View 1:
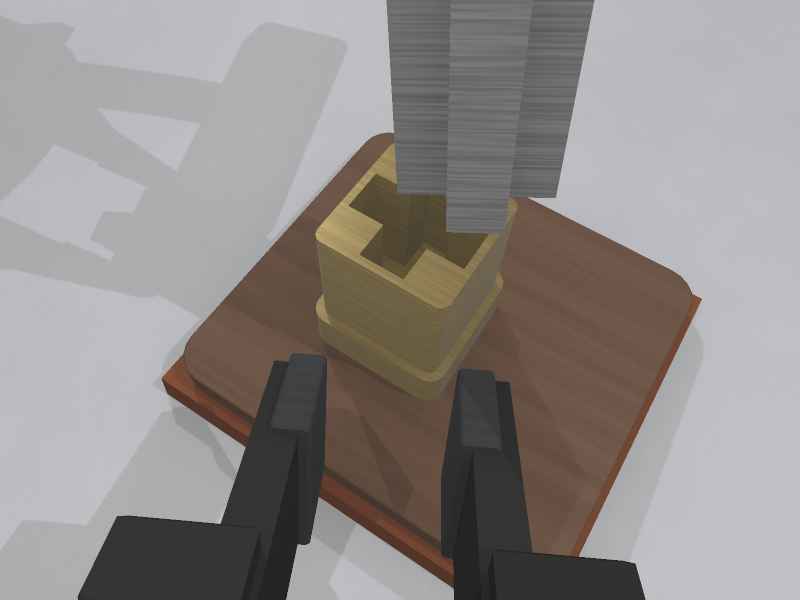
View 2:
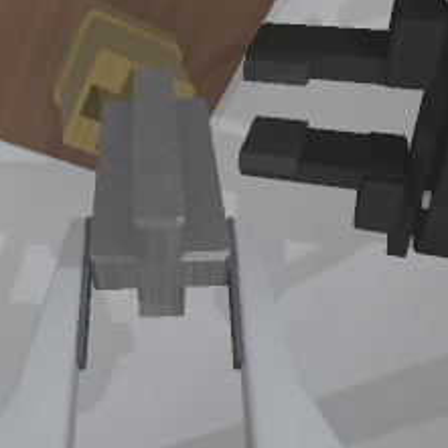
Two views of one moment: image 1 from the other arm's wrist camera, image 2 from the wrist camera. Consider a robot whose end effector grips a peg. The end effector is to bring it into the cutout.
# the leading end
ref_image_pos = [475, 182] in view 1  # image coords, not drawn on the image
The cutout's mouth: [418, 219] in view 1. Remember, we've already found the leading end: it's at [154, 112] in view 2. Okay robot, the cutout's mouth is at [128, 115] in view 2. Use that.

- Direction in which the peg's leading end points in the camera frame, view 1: [0.04, 0.61, 0.79]
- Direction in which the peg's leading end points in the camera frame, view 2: [-0.03, -0.69, 0.72]
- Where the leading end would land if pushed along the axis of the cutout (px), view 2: [144, 84]
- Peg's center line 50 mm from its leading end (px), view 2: [159, 247]
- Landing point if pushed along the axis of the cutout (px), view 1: [463, 244]
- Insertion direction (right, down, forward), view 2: [-0.16, -0.61, 0.77]

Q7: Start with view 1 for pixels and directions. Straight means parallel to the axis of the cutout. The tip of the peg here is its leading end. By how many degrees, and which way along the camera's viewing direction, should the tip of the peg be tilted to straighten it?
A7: 8° away from the camera

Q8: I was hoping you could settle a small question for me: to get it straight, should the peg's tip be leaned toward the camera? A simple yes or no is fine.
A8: No

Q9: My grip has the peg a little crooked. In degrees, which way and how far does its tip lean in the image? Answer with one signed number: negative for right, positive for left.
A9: -5°

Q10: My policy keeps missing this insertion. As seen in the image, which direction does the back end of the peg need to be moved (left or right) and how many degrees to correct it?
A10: Right, 5 degrees
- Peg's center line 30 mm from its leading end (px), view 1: [487, 10]
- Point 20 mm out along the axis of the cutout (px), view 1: [425, 148]

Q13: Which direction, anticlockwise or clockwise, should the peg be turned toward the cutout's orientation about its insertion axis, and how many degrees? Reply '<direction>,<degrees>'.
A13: clockwise,28

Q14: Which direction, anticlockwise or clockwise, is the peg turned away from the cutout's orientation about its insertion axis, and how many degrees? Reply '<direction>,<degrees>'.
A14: anticlockwise,28

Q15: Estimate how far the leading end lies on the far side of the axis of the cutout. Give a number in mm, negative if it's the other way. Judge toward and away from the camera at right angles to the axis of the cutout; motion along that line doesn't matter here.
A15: -4

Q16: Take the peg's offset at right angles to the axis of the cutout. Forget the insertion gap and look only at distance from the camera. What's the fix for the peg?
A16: Move it away from the camera.

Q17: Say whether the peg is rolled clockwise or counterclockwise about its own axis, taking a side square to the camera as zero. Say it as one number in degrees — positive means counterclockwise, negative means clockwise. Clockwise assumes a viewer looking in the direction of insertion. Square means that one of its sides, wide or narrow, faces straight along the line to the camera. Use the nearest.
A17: 2

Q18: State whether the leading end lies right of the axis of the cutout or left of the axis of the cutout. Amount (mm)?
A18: Right, 9 mm

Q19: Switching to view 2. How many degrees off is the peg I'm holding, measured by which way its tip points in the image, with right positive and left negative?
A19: 9°

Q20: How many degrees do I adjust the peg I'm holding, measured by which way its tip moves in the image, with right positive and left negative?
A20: -9°
